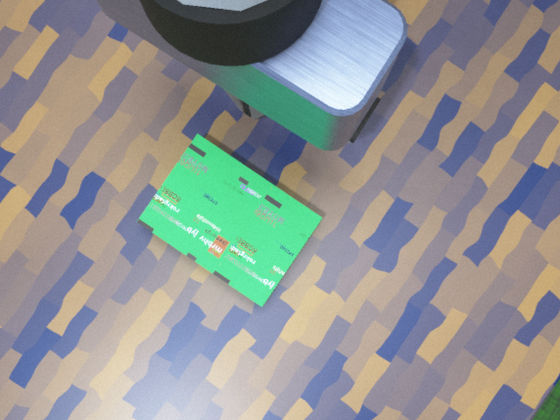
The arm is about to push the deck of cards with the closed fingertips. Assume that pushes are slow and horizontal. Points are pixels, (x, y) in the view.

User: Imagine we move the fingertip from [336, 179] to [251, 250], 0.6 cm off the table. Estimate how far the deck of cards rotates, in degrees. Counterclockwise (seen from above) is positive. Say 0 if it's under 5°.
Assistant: -28
